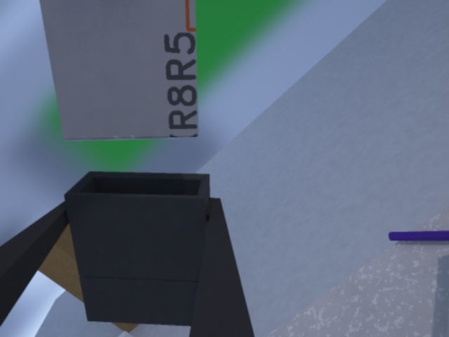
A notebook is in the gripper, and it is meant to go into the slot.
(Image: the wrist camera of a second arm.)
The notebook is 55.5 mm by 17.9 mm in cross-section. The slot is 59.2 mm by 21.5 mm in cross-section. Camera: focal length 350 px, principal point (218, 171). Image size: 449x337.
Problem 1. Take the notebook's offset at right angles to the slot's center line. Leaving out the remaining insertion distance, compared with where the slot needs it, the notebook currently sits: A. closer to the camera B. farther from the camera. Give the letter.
A
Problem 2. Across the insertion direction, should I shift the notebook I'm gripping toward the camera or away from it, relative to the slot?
I should shift it away from the camera.
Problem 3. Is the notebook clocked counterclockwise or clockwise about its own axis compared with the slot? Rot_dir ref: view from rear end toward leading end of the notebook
Counterclockwise
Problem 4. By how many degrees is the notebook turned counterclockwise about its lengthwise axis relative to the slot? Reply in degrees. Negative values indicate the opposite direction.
+8
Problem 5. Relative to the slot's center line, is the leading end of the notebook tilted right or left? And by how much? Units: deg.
0°
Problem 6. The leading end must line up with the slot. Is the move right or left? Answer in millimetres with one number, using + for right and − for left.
+1
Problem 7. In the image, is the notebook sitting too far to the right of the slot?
No
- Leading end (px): (135, 134)
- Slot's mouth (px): (141, 183)
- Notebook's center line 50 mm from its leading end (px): (123, 10)
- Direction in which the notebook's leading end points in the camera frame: [0.00, 0.93, 0.38]
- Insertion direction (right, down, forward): [0.00, 0.93, 0.38]
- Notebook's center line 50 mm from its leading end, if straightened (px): (123, 10)
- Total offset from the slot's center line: 14 mm
